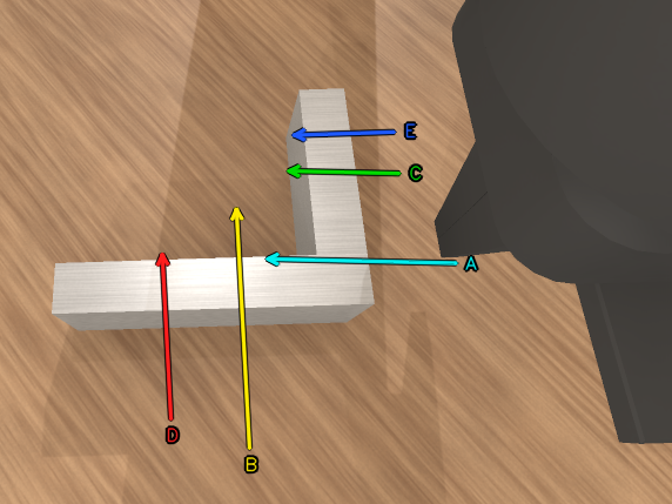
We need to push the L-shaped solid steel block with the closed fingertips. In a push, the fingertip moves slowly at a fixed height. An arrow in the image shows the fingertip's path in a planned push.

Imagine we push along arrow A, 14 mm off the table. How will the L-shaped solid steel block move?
It slides along with almost no turn.
